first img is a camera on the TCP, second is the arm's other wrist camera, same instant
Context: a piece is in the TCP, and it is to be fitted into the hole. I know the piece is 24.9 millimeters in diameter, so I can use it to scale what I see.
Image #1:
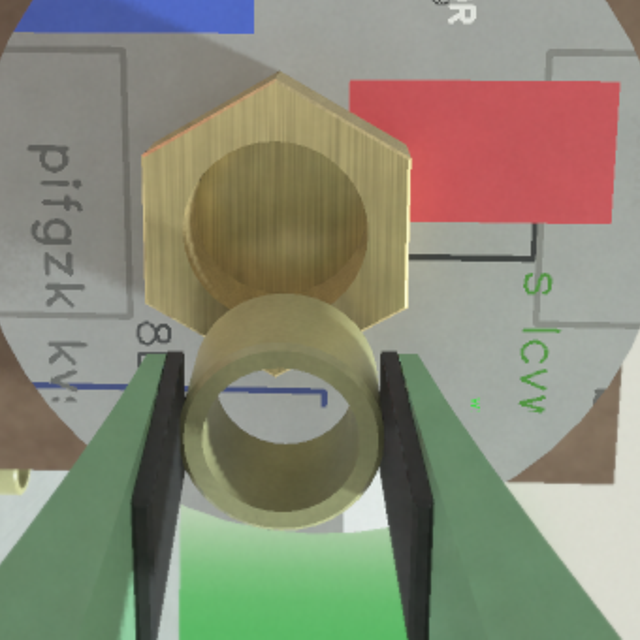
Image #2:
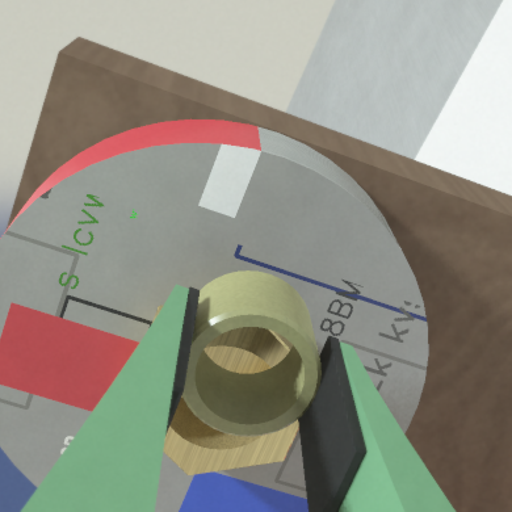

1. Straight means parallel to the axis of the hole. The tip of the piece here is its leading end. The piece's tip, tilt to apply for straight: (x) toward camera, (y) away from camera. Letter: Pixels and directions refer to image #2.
x

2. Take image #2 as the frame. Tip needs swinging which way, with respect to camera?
Toward the camera.

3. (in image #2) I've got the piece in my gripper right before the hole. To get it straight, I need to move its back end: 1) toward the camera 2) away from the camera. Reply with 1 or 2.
2

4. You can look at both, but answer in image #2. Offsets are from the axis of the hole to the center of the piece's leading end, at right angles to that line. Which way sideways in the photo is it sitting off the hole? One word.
right

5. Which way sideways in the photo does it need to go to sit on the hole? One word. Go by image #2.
left

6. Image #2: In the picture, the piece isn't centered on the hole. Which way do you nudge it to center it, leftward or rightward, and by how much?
Leftward, 5.4 mm

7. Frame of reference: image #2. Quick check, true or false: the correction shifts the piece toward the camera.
False

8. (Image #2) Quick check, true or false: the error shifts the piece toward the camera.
True

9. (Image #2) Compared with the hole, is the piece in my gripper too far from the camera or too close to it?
It's too close to the camera.
